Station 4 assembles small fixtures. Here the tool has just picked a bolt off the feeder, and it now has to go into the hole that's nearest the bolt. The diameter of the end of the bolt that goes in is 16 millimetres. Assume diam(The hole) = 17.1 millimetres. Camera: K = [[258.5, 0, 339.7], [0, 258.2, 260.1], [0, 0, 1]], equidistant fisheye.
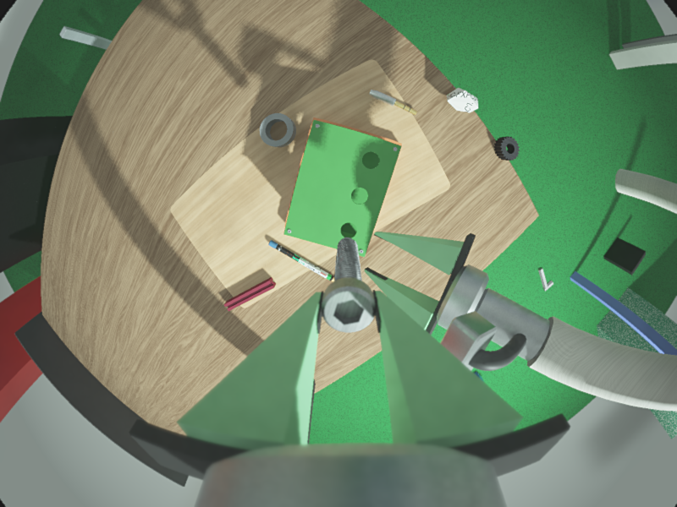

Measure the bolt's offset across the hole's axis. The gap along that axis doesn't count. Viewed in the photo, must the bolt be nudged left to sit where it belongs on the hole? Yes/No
No

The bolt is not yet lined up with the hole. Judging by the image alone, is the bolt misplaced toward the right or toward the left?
Toward the left

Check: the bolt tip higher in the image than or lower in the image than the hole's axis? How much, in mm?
5 mm higher

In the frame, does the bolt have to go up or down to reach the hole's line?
It has to go down in the frame.
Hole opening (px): [348, 230]
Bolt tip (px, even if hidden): [347, 246]
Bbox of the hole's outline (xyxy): [340, 222, 356, 238]
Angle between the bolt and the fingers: 1°
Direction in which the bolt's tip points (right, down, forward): [0.02, -0.36, 0.93]

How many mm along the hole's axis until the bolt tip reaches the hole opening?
Can't tell exactly at this size: about 59 to 87 mm. A closer look would help.
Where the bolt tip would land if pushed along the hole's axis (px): [346, 226]
